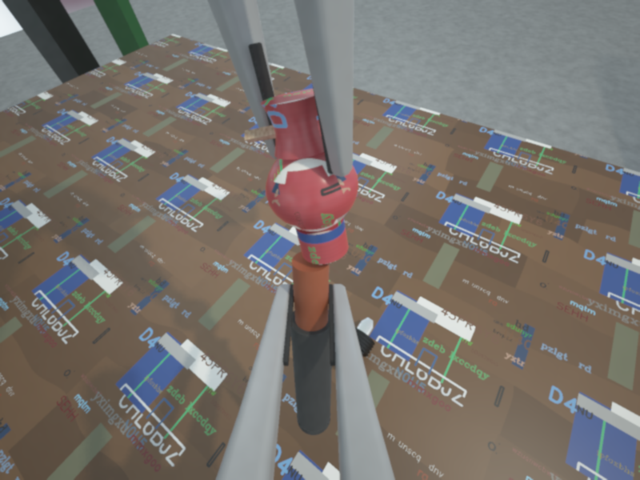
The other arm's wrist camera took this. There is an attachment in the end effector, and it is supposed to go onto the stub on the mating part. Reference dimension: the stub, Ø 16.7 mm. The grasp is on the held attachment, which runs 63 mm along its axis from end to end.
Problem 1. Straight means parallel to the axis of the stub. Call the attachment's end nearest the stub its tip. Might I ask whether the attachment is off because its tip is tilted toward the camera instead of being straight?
No
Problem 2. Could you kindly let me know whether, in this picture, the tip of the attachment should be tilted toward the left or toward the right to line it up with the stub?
The tip should be tilted toward the left.
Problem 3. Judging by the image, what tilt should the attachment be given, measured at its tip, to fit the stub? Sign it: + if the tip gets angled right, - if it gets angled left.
-10°
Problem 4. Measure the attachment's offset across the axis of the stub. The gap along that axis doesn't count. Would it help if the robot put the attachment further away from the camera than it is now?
No
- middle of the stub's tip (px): (310, 260)
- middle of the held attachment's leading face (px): (325, 249)
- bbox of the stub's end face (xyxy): [291, 250, 329, 272]
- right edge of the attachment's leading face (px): (348, 246)
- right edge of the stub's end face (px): (329, 260)
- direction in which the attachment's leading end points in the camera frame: [0.18, 0.81, 0.55]
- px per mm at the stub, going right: 2.2
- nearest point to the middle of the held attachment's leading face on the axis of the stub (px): (310, 252)
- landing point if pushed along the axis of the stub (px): (325, 257)
